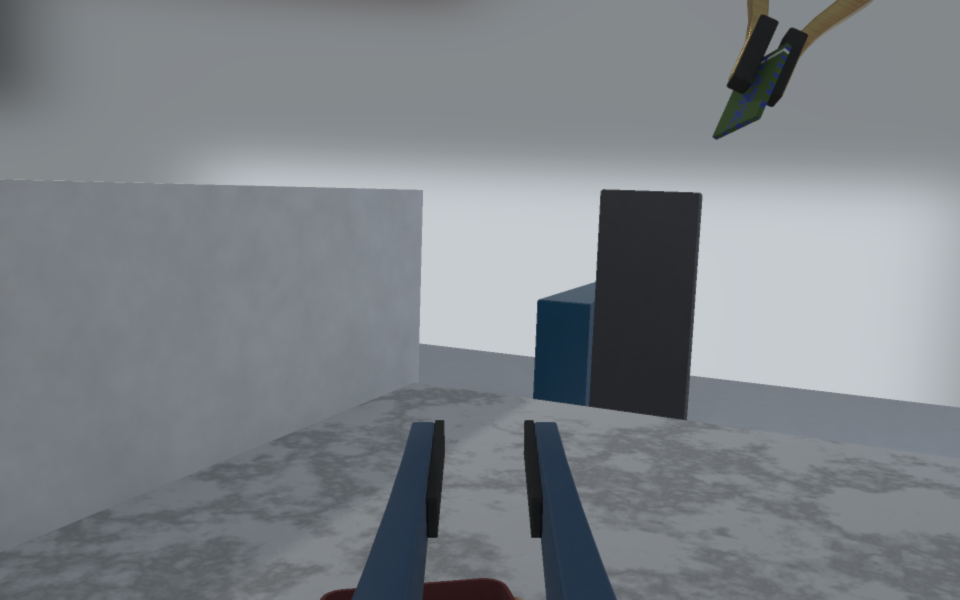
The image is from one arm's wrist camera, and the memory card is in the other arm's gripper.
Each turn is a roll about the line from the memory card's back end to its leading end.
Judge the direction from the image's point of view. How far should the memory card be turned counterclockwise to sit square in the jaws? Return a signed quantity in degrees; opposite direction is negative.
19
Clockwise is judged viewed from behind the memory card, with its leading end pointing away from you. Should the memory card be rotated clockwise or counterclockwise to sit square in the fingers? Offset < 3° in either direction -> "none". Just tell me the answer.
clockwise
